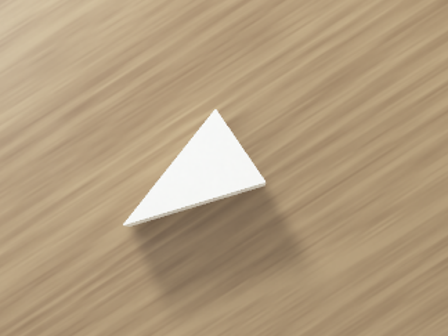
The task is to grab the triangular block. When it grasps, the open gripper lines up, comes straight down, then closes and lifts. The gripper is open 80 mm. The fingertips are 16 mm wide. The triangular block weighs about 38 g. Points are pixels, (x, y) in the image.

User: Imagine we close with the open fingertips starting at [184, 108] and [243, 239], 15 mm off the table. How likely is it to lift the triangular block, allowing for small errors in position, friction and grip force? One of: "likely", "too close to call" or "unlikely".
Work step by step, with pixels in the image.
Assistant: Way in: clear.
The fingers overlap it by 8 mm from their tips.
Width at the pads: 40 mm
Once gripped, the pads press on it about 15° from head-on.
Weight: about 38 g
Center of mass: [203, 173], 6 mm horizontally from the middle of where it's gripped
The pads can hold that.
Answer: likely
